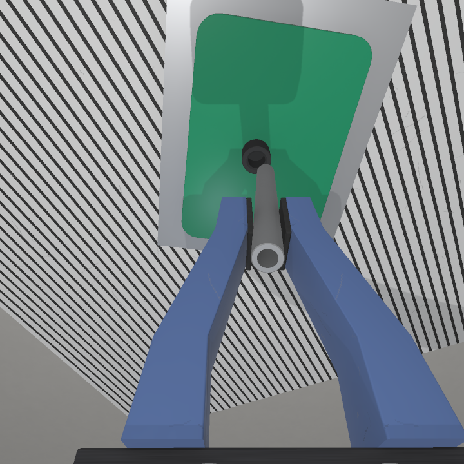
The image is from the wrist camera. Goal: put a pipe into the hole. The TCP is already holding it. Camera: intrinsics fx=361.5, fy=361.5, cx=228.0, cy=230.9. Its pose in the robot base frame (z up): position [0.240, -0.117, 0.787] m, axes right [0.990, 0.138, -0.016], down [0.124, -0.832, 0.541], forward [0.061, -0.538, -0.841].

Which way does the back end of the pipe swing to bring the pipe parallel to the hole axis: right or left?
Right
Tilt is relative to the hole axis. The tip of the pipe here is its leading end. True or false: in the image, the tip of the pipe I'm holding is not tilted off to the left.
True
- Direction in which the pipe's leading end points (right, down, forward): [0.09, -0.38, 0.92]
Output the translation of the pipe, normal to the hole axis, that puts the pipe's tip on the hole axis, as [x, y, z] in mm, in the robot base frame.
[-4.5, 1.4, 0.0]
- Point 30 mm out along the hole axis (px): [259, 183]
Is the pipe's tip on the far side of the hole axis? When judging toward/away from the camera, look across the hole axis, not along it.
Yes
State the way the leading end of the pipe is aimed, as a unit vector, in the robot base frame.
[0.10, -0.17, -0.98]
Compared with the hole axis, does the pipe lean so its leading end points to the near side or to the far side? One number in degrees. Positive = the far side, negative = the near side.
11.0
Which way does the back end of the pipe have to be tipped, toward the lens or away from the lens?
Away from the lens
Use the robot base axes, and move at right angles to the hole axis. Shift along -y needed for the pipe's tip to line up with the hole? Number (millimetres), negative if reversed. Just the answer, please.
-1.4
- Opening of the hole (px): [256, 160]
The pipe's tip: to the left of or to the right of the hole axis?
Right
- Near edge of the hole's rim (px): [255, 152]
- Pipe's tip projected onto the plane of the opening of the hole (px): [264, 164]
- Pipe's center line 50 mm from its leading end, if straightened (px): [273, 220]
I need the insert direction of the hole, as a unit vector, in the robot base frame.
[0.00, 0.00, -1.00]
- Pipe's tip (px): [265, 172]
